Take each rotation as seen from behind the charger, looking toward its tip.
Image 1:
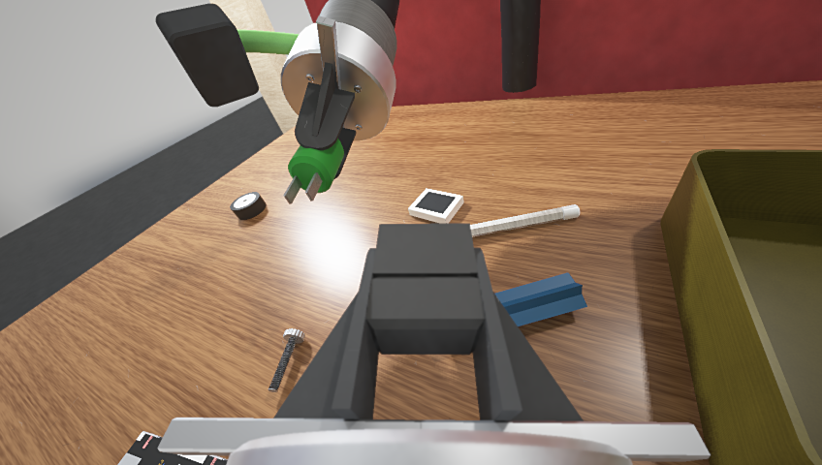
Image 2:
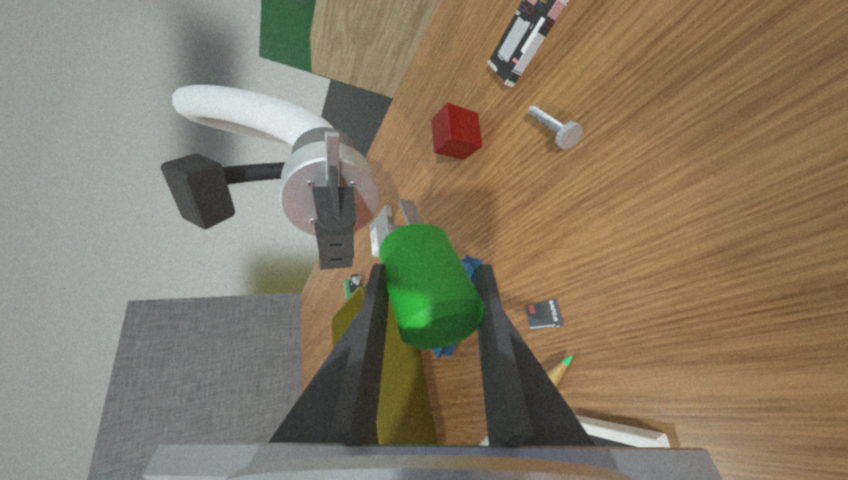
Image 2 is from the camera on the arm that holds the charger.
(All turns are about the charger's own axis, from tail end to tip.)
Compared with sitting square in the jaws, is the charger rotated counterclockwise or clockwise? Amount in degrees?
23 deg clockwise
